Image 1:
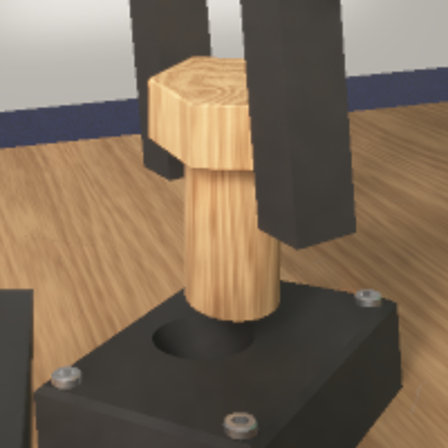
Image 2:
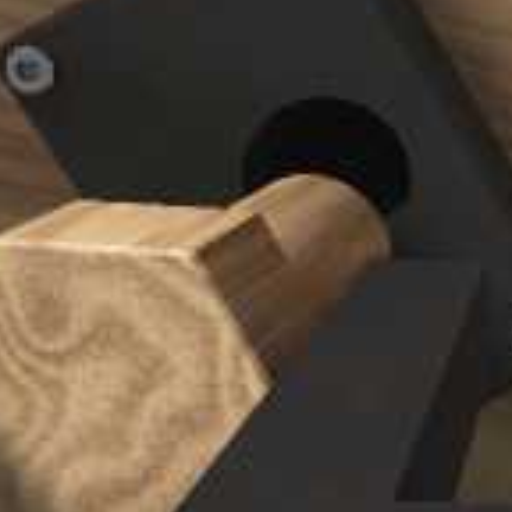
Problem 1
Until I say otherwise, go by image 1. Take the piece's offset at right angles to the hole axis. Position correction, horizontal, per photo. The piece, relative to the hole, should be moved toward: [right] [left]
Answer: Left
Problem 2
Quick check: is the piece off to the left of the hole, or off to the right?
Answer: It's off to the right.
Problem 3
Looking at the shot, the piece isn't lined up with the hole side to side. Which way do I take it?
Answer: Left
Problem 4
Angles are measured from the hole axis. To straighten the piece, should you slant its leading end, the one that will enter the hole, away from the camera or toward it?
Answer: toward
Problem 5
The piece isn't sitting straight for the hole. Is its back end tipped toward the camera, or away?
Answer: Toward
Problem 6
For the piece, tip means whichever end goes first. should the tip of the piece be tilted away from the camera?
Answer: no
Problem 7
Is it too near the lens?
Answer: No
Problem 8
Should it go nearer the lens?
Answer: Yes
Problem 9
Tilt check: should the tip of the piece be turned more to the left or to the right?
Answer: right
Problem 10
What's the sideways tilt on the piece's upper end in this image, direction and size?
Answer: Right, 4°
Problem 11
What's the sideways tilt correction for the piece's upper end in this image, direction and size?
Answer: Left, 4°
